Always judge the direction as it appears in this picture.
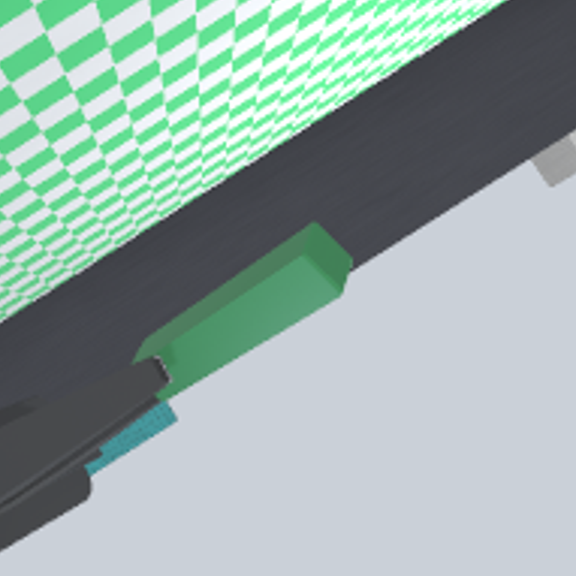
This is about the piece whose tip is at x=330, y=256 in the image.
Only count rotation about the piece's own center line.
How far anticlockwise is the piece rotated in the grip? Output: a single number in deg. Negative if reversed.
28
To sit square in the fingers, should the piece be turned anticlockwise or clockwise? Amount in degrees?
28° clockwise
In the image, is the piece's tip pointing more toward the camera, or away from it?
Toward
